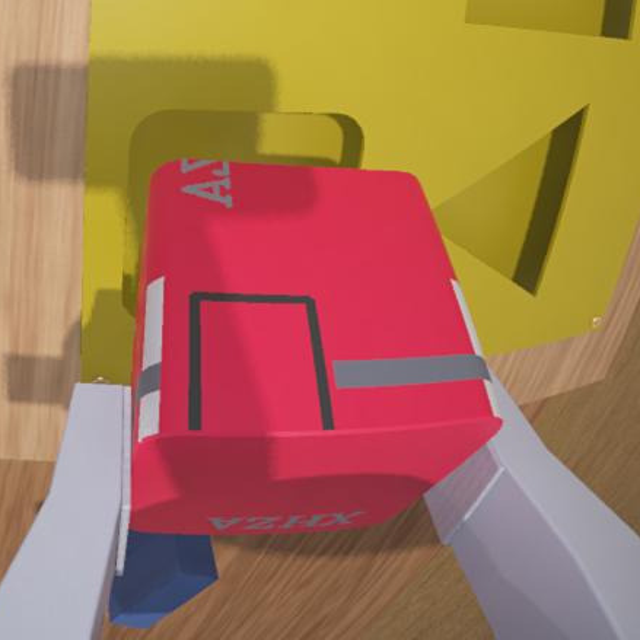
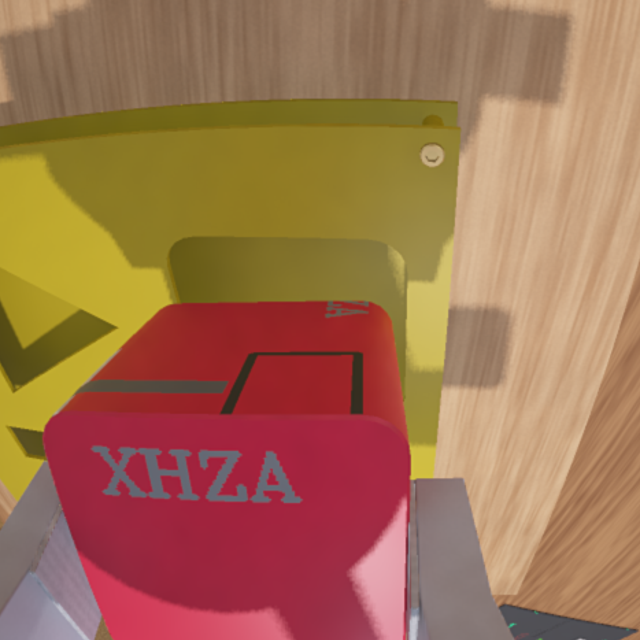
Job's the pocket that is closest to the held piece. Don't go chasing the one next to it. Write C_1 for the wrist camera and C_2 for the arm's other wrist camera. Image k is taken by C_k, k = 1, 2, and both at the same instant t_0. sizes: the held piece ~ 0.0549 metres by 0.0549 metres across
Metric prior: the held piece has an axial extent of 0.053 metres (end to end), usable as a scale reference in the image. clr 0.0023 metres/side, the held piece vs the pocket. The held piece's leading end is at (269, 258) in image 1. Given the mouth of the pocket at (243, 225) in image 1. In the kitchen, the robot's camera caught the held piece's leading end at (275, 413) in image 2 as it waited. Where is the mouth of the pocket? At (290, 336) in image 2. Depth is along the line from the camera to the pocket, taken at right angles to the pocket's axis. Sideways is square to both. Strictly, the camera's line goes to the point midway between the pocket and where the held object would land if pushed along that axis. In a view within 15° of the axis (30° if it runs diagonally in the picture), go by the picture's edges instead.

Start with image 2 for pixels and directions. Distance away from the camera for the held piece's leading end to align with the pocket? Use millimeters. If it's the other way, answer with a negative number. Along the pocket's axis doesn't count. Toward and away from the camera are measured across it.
-3.4

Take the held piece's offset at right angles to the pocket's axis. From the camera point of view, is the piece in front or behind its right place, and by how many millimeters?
Behind, 3.4 mm

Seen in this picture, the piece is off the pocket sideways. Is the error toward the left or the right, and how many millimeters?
Toward the right, 1.6 mm

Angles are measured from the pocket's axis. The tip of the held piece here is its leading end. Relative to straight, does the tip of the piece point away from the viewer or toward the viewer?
away

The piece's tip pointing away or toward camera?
away

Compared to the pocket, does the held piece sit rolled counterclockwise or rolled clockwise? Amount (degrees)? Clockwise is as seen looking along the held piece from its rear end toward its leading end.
0 deg

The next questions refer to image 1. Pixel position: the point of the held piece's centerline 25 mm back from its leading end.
(281, 358)

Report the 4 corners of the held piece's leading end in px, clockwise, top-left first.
(152, 154), (429, 170), (349, 328), (134, 321)

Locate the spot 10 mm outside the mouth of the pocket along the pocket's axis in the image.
(253, 243)

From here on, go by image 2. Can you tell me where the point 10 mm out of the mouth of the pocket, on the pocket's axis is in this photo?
(282, 362)

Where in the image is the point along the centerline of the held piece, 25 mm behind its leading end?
(258, 472)

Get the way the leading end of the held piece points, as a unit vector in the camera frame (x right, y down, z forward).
[-0.04, -0.34, 0.94]

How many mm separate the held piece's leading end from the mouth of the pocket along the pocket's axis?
23.4 mm

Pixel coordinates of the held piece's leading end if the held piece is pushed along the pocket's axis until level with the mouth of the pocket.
(294, 347)

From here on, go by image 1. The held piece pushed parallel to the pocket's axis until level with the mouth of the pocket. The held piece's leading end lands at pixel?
(243, 211)

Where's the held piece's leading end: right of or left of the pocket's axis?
Right

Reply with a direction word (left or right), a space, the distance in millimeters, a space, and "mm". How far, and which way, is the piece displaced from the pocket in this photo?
right 1.6 mm
